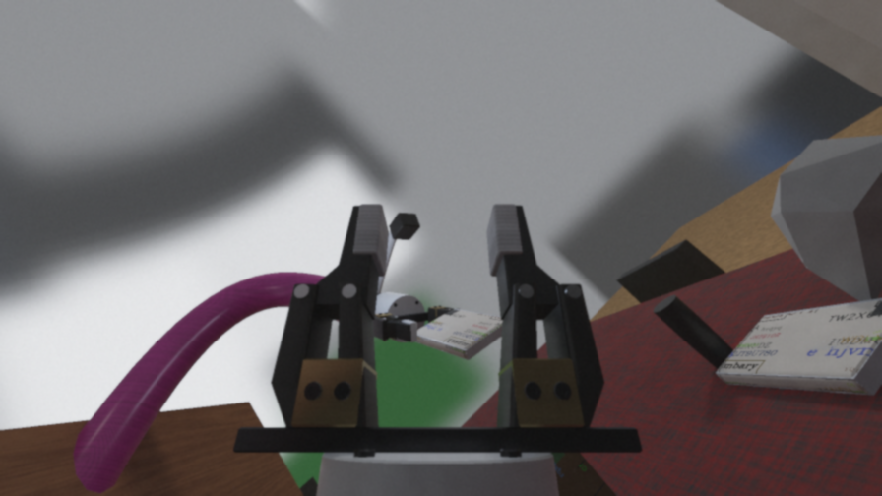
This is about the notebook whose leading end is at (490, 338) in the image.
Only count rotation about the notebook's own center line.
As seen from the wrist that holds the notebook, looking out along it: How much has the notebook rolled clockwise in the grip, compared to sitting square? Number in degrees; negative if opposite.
18.7
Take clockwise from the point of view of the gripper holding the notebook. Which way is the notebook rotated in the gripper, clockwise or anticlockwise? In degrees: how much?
18.7° clockwise
